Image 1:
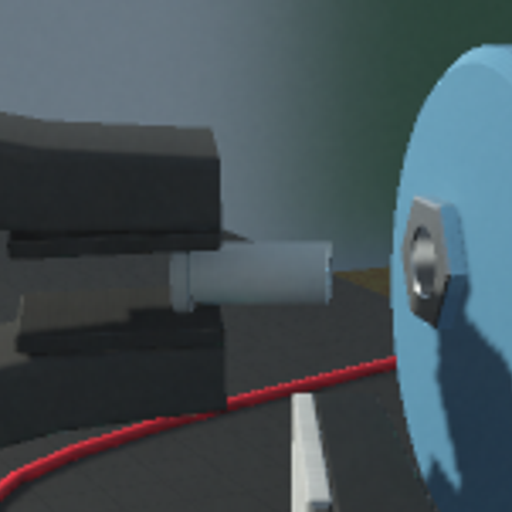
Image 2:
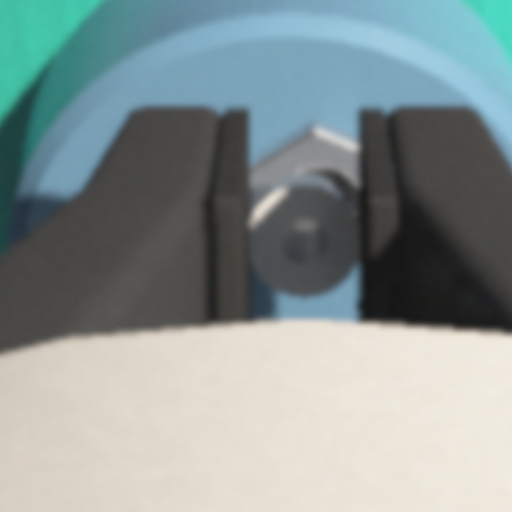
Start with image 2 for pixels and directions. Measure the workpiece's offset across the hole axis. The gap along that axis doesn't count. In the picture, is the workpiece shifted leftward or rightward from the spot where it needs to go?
It's shifted leftward.
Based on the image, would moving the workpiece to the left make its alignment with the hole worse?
Yes
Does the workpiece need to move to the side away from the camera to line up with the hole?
Yes
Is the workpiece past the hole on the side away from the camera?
No
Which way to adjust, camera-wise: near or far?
Far.
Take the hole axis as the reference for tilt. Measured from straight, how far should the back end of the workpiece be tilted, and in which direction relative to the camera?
21°, away from the camera
